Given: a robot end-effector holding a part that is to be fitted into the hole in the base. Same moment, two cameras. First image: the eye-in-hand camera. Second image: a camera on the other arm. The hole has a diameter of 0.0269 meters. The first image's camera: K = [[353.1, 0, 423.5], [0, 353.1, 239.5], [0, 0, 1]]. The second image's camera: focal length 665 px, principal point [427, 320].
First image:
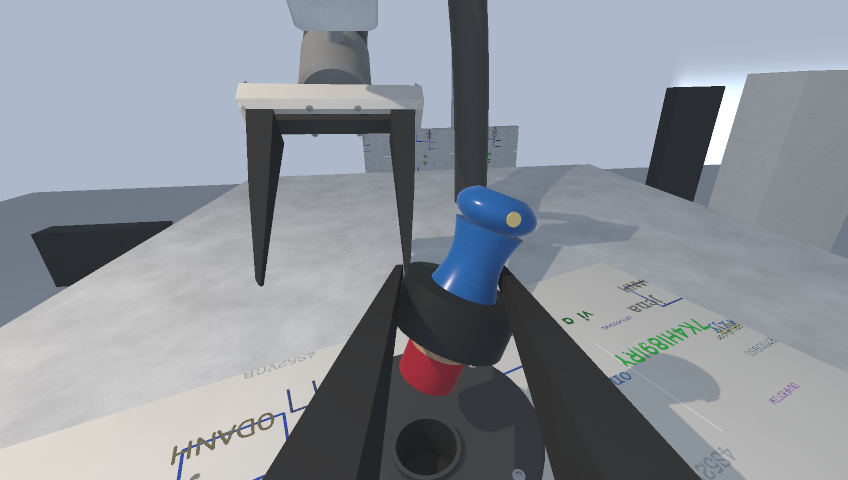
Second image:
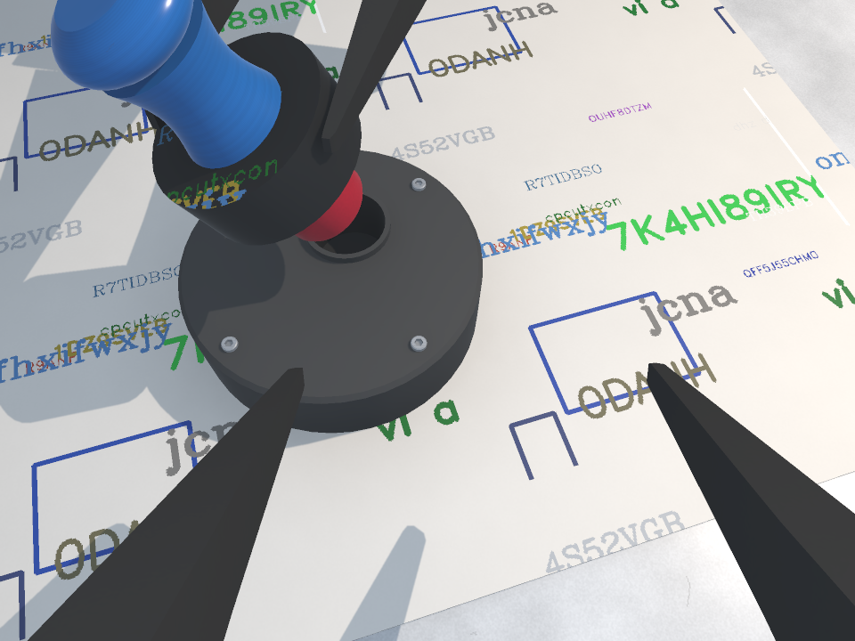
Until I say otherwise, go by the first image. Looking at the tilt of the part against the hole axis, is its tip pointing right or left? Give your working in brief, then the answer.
Tip at [426, 375]
50 mm back along its center line: [469, 275]
If it were straight, that would be at [423, 276]
The difference has a component of 46.9 px right
At about 2.47 px/mm, that's 46.9 / 2.47 = 19.0 mm
Its tail end leans asin(19.0 / 50) = 22° that way, so its tip points left
Answer: left

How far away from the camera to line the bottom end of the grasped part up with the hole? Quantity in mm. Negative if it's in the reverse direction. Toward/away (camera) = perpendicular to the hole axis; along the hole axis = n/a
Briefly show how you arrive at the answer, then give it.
The first image: tip at [426, 375], hole at [426, 444]
The second image: tip at [326, 203], hole at [346, 222]
Let g be the gap along the axis, d the offset away from the first image's camera, and s the offset to the right in the first image
s ≈ 1.0 mm
In the first image it looks 26.4 mm out along the axis: 0.6 g + 0.8 d = 26.4
In the second image it looks 6.4 mm out along the axis: 0.61 g - 0.75 d + 0.26 s = 6.4
Solving: g = 26.3 mm, d = 13.2 mm
Answer: -13.2

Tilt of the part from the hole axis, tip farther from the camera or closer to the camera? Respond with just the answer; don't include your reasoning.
closer

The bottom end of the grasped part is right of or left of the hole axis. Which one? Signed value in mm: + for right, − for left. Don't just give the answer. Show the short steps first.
Tip at [426, 375], hole at [426, 444]
Gap along the axis ≈ 26.3 mm
Pushed straight in, it lands at [427, 418]
Its miss has a component of 2.1 px right
Scale that way ≈ 2.19 px/mm
Offset = 2.1 / 2.19 = 1.0 mm
Answer: 1.0
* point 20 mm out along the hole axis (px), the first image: [425, 411]
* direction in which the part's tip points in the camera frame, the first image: [-0.35, 0.92, 0.19]
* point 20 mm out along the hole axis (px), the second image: [340, 184]
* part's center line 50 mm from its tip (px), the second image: [216, 102]
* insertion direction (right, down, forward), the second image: [0.00, 0.48, 0.88]
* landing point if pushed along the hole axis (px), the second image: [336, 253]

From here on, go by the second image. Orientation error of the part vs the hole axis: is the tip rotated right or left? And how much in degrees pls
right, 25 degrees

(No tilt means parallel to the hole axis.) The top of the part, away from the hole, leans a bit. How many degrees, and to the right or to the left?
25° to the left
